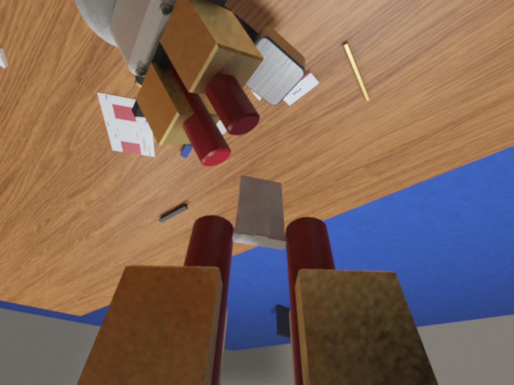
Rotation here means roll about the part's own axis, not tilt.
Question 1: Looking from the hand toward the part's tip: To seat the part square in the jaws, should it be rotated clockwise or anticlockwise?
anticlockwise
